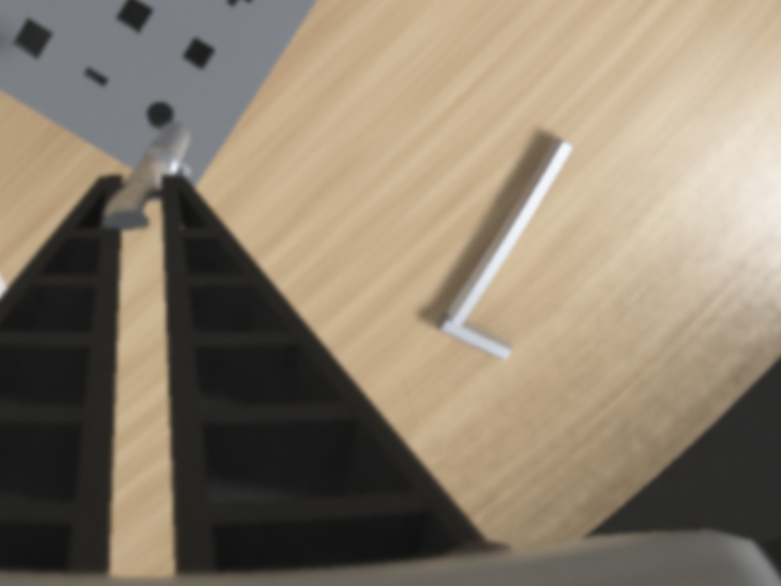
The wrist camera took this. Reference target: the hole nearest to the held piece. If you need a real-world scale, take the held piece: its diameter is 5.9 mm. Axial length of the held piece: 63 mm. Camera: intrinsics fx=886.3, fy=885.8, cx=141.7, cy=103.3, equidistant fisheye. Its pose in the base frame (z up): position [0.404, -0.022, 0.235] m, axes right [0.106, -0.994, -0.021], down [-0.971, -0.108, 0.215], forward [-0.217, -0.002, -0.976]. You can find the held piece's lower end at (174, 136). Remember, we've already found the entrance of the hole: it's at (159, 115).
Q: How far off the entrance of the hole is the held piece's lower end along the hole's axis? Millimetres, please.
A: Hard to tell when looking along the axis: roughly 10 to 31 mm. A look from the side would help.

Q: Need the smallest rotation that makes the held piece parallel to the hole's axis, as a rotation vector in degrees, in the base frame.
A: [7, -4, 0]

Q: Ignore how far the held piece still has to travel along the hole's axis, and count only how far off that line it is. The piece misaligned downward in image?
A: No

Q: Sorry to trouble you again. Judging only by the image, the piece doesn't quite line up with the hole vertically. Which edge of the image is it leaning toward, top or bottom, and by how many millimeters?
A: Top, 2.3 mm

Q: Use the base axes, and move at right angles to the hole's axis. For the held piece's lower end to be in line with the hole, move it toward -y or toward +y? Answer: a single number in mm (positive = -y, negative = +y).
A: -2.8

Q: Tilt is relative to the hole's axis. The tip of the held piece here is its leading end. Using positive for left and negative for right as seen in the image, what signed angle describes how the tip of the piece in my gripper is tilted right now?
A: -6.5°

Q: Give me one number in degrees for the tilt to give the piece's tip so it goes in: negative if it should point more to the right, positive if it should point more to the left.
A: +6.5°

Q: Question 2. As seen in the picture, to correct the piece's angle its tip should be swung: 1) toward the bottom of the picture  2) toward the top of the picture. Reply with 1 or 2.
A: 2

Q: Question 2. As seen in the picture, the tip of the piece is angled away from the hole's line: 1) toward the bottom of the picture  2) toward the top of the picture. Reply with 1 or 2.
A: 1
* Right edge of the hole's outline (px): (173, 115)
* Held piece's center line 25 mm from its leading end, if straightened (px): (177, 174)

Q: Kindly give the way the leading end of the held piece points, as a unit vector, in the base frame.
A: [-0.07, -0.12, -0.99]
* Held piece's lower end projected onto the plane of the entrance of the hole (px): (173, 105)

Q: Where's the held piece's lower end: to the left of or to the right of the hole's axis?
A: Right

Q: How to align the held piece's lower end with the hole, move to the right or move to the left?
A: Left
